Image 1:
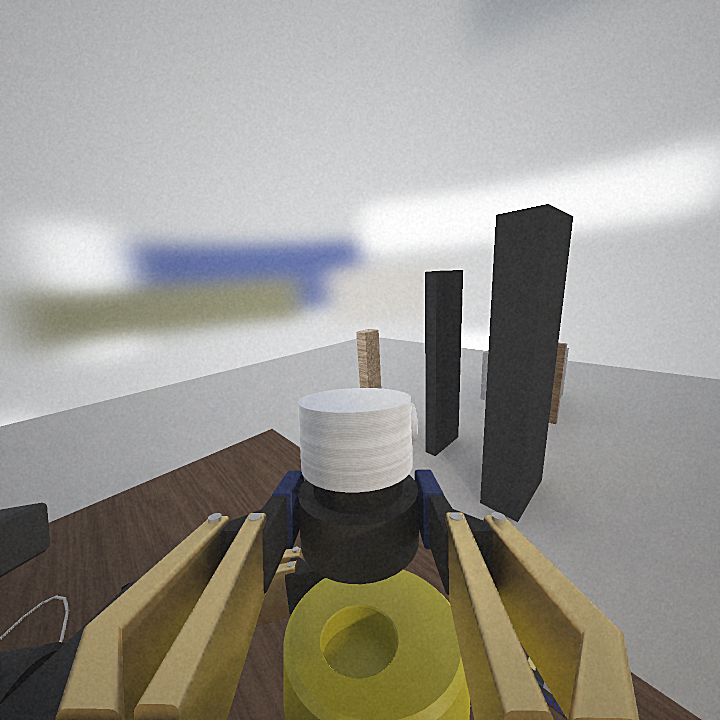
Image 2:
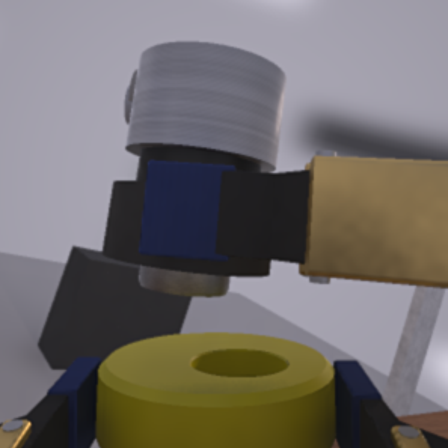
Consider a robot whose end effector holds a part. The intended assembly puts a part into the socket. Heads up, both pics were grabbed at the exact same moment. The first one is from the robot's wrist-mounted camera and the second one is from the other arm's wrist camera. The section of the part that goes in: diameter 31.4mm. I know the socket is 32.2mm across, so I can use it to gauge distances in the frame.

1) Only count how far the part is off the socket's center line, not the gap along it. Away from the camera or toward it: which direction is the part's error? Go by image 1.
Away from the camera.
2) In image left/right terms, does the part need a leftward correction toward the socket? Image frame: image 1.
Yes
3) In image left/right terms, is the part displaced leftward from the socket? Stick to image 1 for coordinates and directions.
No
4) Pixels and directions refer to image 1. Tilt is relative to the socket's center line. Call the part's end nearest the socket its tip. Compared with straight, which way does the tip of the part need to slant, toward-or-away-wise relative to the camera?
Toward the camera
